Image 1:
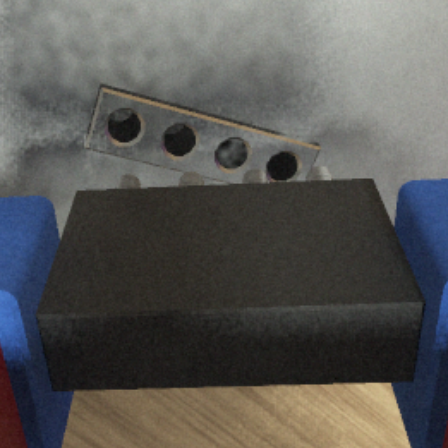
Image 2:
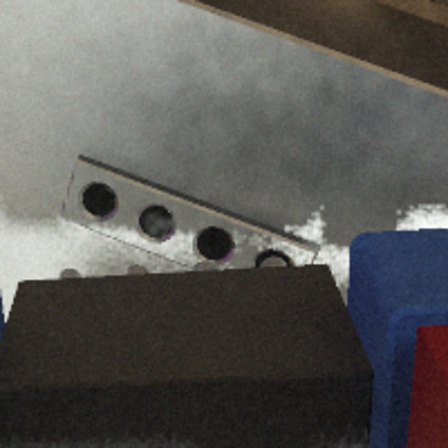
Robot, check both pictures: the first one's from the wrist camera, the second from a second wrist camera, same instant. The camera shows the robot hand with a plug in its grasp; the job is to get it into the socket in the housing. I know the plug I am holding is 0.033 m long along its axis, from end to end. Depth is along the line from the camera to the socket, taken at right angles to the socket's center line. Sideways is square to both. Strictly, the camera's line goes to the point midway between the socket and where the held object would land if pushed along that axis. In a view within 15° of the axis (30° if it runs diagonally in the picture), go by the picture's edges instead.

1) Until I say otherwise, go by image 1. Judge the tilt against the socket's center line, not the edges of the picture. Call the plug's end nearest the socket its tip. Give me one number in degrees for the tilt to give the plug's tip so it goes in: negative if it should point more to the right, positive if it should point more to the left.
+11°
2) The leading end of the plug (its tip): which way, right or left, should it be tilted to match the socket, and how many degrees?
Left, 11°
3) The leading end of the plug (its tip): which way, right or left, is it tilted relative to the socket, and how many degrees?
Right, 11°
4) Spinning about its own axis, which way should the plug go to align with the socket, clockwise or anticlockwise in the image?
It should go clockwise.
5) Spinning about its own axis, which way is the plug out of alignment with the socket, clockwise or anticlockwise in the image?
It's out anticlockwise.
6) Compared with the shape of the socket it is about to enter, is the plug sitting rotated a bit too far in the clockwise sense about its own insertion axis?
No
